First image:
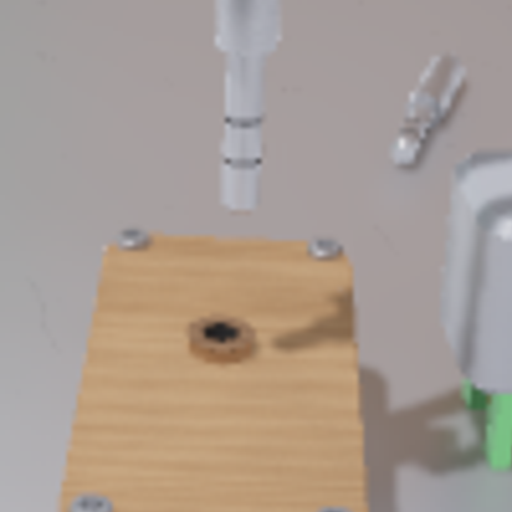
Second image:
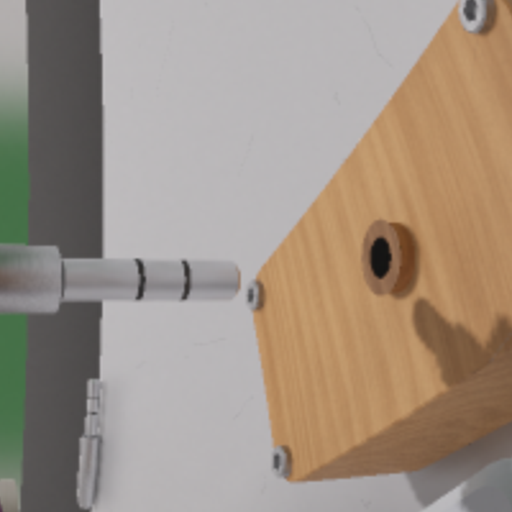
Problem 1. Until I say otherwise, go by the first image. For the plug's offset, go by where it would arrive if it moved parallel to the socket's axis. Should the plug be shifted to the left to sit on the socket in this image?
Yes
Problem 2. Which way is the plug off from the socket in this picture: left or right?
right
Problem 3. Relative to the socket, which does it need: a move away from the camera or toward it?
away
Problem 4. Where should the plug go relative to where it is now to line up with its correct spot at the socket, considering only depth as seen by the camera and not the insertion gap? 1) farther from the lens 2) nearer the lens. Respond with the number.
1
